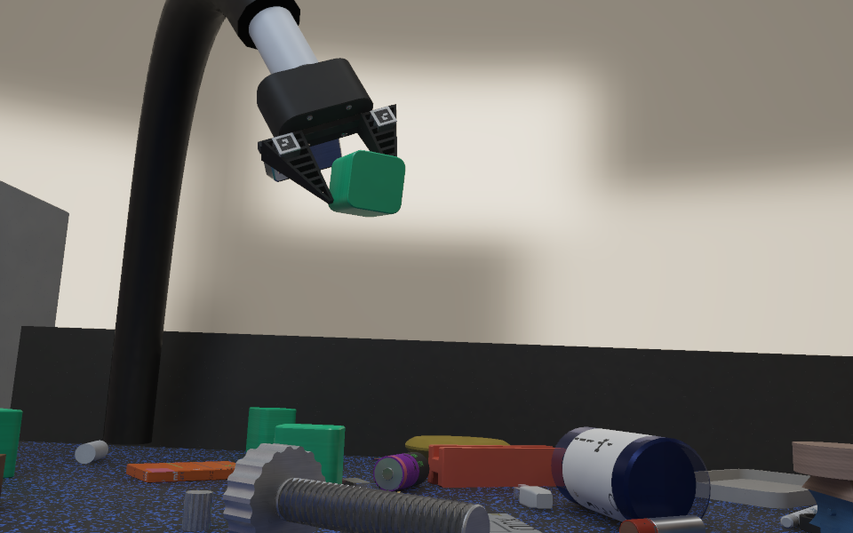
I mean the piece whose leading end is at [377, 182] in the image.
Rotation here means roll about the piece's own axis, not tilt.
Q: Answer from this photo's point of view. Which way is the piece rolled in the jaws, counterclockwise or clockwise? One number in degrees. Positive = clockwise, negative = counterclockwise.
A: 26

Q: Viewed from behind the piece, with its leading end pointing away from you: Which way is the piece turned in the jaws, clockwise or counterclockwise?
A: counterclockwise

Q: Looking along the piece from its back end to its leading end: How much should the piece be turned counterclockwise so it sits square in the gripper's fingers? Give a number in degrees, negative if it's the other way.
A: -26
